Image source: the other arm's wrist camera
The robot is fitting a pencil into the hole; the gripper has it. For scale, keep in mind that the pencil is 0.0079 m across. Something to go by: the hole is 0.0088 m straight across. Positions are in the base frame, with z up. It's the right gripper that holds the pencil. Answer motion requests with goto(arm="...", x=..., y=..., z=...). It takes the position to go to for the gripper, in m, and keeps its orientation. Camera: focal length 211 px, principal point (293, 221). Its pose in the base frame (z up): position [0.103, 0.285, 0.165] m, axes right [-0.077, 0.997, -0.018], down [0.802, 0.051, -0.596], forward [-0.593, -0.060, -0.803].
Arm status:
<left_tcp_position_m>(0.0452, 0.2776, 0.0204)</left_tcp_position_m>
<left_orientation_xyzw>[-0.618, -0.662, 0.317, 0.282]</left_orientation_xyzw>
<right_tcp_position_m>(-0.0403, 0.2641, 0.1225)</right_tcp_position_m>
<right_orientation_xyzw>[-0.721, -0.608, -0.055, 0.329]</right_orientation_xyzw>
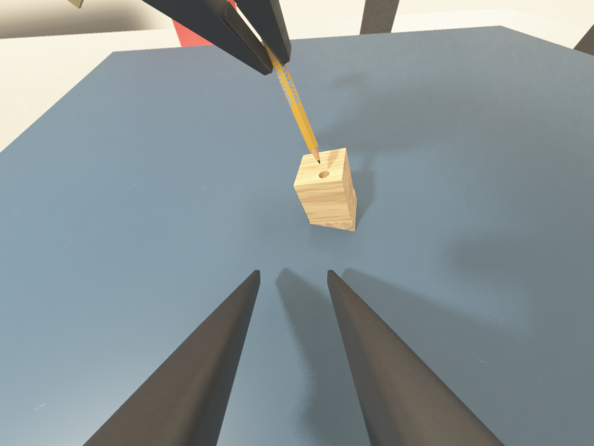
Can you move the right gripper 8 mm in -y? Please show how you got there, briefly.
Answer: Now at (-0.0403, 0.2641, 0.1225)
Move by (0.0000, -0.0080, 0.0000)
x: -0.0403 + 0.0000 = -0.0403
y: 0.2641 - 0.0080 = 0.2561
z: 0.1225 + 0.0000 = 0.1225
=> goto(arm="right", x=-0.0403, y=0.2561, z=0.1225)
